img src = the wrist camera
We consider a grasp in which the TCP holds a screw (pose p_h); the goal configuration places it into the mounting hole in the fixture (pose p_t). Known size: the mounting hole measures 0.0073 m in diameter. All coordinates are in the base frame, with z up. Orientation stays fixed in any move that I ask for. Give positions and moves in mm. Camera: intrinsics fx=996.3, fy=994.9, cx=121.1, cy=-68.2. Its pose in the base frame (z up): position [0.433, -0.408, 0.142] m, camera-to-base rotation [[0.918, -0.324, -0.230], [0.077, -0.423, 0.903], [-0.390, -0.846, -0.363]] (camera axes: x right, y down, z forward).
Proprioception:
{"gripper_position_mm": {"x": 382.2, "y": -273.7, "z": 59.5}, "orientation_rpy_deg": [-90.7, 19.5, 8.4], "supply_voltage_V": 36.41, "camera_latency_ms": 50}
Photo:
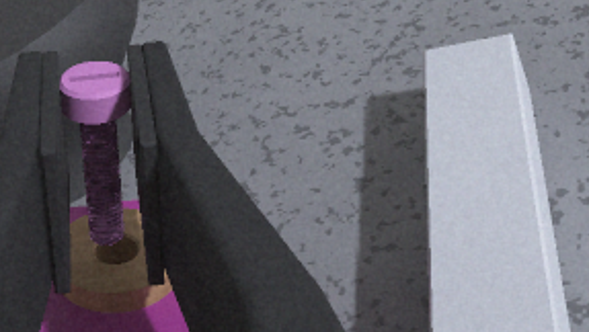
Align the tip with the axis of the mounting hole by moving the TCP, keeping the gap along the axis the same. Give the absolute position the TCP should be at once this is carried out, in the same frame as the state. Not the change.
{"x": 383.5, "y": -273.6, "z": 59.0}

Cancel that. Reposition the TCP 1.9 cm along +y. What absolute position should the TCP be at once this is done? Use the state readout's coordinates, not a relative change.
{"x": 382.2, "y": -254.7, "z": 59.5}
